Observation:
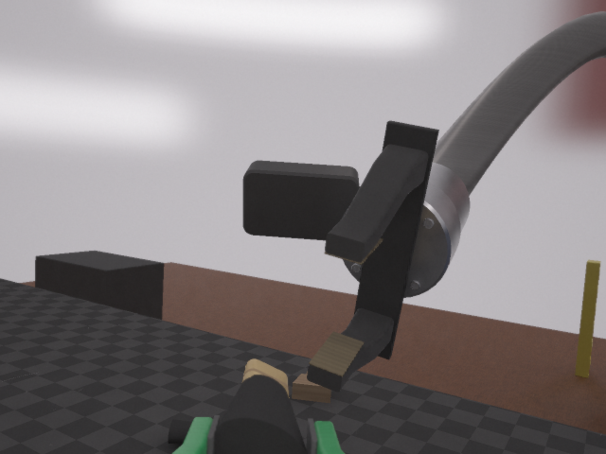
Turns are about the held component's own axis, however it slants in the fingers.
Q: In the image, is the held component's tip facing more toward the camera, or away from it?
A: away

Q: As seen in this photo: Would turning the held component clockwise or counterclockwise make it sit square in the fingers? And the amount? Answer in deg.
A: counterclockwise, 24°
